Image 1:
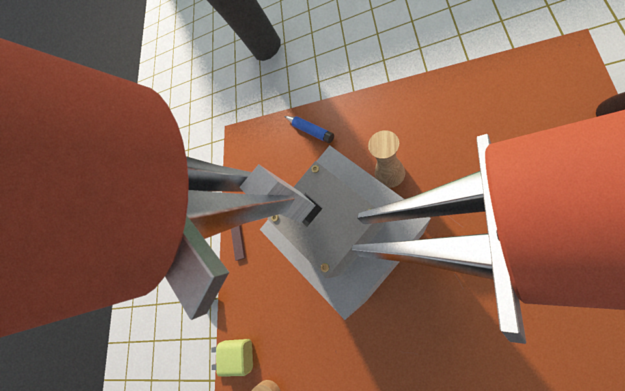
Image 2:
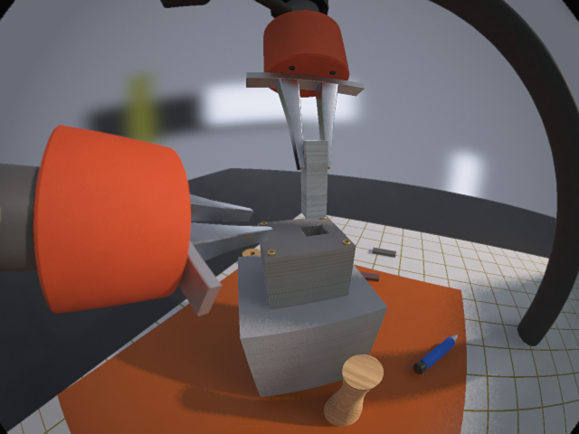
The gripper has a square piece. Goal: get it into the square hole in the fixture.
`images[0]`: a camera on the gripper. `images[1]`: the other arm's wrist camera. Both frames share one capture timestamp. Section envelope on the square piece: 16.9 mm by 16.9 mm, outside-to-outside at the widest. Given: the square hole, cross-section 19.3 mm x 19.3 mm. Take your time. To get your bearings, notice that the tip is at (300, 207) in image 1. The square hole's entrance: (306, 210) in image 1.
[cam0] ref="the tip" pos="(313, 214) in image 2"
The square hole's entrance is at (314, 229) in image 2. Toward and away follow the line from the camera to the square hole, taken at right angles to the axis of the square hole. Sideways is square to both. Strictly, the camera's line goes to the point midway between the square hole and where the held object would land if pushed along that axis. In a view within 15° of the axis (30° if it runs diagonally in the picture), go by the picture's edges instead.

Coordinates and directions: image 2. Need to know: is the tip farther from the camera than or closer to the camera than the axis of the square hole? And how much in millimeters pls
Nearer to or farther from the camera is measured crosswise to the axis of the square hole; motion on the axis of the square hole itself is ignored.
0.8 mm closer
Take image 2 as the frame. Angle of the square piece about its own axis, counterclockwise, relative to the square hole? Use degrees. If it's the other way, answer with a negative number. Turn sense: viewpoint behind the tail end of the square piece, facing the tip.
0
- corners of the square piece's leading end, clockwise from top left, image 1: (300, 191), (315, 205), (301, 222), (286, 208)
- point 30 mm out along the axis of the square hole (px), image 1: (291, 202)
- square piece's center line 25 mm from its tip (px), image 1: (286, 199)
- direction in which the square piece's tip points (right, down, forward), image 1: [0.32, 0.25, 0.91]
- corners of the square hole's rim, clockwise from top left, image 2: (300, 226), (320, 224), (328, 233), (306, 235)
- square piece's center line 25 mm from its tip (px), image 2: (313, 186)
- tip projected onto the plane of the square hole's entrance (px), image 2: (313, 230)
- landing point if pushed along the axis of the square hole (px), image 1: (307, 210)
